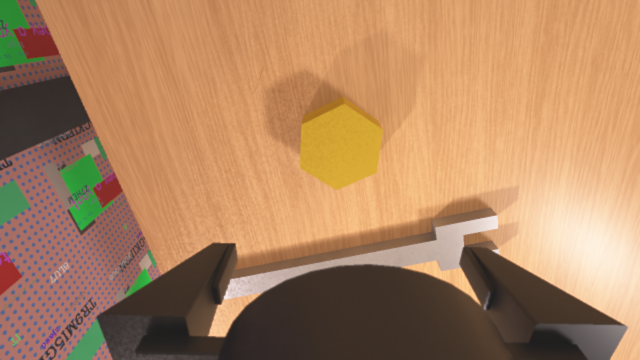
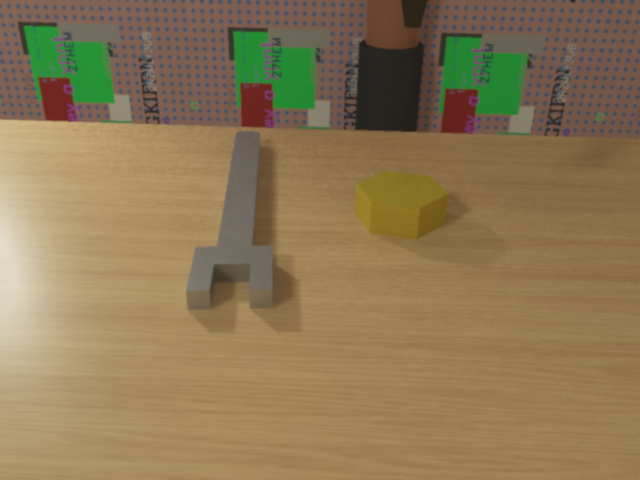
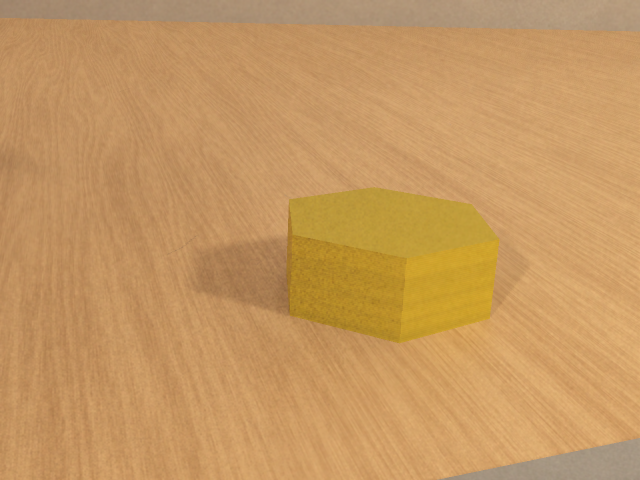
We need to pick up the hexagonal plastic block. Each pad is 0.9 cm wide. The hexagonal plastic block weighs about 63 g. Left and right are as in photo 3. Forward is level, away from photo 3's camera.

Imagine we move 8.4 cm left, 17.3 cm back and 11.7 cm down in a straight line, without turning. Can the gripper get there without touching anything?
Yes
